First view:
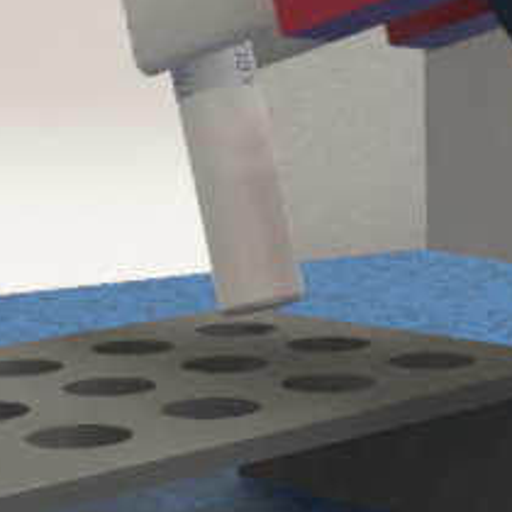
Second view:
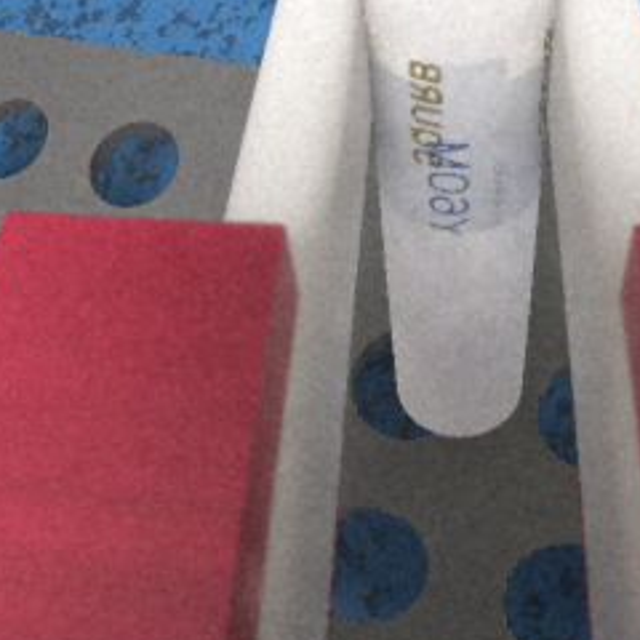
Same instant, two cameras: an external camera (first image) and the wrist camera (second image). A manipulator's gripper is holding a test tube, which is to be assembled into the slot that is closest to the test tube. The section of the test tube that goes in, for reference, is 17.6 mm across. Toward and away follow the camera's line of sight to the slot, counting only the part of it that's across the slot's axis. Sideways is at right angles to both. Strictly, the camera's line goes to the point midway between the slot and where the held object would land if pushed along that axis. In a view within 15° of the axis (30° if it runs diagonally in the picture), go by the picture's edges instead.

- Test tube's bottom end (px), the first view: (263, 307)
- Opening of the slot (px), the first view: (224, 364)
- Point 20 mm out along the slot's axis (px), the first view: (222, 264)
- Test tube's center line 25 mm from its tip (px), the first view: (238, 188)
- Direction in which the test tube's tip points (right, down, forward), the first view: [0.21, 0.97, -0.15]
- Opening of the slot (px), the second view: (407, 383)
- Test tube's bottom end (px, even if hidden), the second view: (459, 386)
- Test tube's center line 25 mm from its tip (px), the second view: (459, 281)
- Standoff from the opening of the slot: 10.4 mm
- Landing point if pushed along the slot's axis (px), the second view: (464, 403)
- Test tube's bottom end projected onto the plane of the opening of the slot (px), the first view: (264, 358)

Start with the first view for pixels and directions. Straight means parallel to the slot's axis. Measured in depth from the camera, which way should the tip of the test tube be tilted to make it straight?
Away from the camera

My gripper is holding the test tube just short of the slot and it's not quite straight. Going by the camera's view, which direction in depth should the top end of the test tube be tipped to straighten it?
Toward the camera

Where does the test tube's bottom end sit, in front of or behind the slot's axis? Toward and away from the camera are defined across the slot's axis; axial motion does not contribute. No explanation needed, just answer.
Behind

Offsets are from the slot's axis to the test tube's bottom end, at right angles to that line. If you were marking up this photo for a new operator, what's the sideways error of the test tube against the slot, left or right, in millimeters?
Right, 8.0 mm

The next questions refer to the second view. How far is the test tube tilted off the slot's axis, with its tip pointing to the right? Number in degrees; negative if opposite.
-9

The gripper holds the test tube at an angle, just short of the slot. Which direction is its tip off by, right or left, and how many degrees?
Left, 9 degrees
